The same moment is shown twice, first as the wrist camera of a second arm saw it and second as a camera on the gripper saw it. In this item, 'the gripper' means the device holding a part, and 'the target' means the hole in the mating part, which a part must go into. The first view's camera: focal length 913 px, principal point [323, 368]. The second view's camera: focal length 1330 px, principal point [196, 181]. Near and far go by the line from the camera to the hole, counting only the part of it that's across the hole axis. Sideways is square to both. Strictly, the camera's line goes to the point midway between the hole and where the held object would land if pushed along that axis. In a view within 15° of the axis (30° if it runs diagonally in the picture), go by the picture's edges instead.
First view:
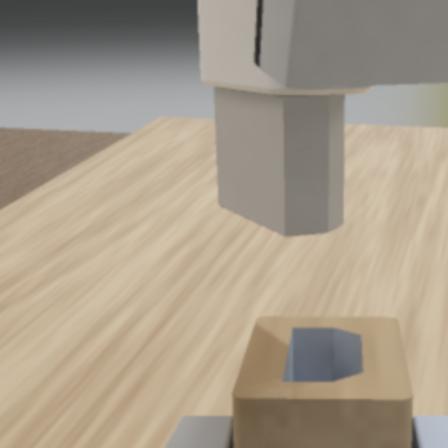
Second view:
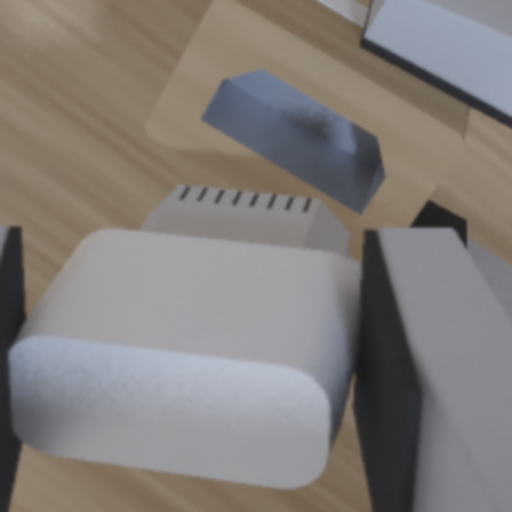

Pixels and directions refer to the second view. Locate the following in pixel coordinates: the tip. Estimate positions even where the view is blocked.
[248, 229]
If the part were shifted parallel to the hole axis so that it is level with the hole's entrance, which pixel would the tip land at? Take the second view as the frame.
[278, 170]
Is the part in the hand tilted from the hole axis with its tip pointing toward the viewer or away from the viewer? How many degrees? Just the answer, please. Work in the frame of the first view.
1° away
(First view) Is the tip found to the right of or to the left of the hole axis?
left
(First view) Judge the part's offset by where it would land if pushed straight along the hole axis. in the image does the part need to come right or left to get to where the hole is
right
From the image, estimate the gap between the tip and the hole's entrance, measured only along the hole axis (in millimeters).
17.0
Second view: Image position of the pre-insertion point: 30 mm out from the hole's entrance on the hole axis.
[245, 243]
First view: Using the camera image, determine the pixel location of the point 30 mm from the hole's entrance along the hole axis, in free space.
[325, 106]
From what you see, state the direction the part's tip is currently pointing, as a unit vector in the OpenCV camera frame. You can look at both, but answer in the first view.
[0.00, 0.94, 0.34]
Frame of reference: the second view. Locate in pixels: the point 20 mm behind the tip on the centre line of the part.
[207, 318]
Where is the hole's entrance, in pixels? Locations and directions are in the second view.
[299, 135]
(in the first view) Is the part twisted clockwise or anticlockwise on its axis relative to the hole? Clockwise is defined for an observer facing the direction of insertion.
anticlockwise
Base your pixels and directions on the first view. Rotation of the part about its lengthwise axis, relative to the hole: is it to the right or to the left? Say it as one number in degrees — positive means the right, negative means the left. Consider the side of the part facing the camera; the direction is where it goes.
+27
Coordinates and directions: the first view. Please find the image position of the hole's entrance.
[325, 352]
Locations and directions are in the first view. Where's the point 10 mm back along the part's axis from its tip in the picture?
[281, 132]
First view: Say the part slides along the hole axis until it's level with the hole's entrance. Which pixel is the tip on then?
[284, 352]
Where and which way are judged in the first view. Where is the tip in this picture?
[282, 217]
